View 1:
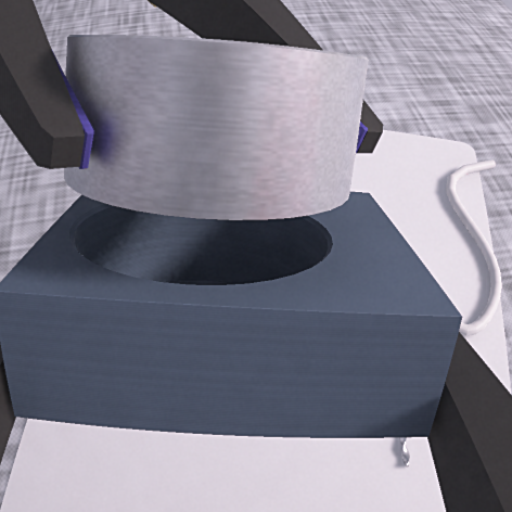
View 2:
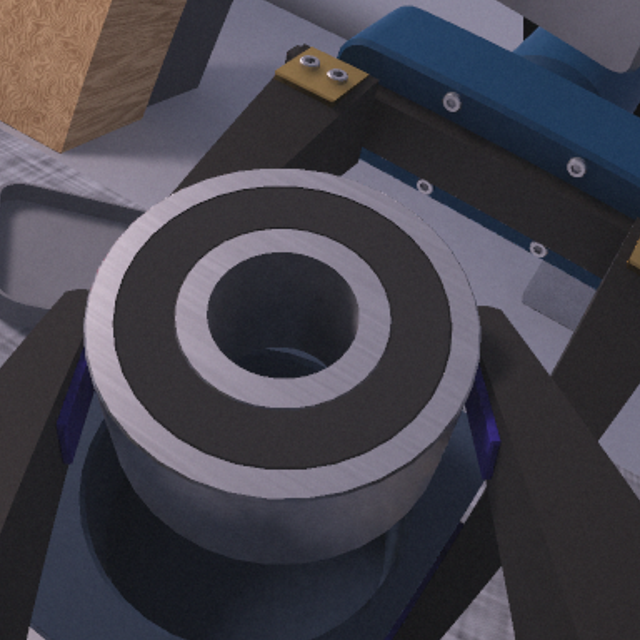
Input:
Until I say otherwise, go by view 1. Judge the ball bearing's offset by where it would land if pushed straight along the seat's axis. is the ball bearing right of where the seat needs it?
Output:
yes
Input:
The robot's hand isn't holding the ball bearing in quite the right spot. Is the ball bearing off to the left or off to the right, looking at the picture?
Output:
It's off to the right.
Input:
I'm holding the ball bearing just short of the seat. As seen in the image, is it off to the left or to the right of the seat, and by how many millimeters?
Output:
To the right, 1 mm
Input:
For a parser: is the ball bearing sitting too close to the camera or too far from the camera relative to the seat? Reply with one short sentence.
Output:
It is too close to the camera.
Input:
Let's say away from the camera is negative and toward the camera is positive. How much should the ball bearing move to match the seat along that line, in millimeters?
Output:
-9 mm
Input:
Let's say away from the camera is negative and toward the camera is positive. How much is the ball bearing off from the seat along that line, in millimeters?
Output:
+9 mm
